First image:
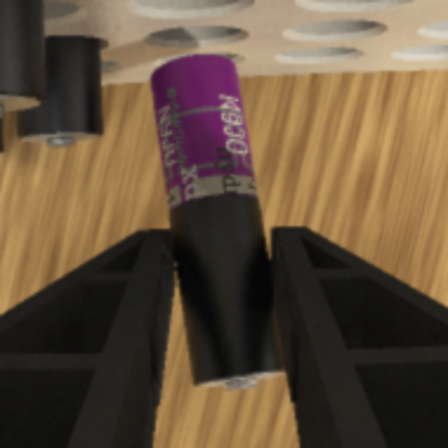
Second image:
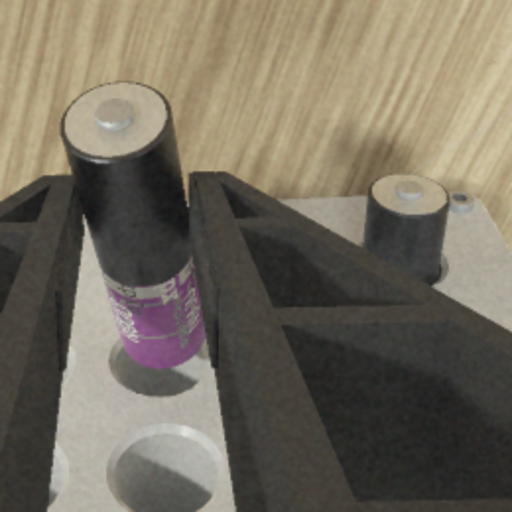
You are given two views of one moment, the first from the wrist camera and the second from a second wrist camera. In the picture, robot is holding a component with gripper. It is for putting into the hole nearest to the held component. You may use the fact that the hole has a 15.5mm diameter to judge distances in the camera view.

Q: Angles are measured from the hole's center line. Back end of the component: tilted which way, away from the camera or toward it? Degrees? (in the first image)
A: Toward the camera, 15°
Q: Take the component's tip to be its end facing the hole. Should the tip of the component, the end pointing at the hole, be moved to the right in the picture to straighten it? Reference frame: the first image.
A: Yes
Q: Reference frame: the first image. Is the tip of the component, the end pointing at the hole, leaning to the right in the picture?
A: No
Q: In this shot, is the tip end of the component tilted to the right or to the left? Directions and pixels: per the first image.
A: It's tilted to the left.
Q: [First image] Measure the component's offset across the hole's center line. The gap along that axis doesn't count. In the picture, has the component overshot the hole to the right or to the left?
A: It has overshot to the left.
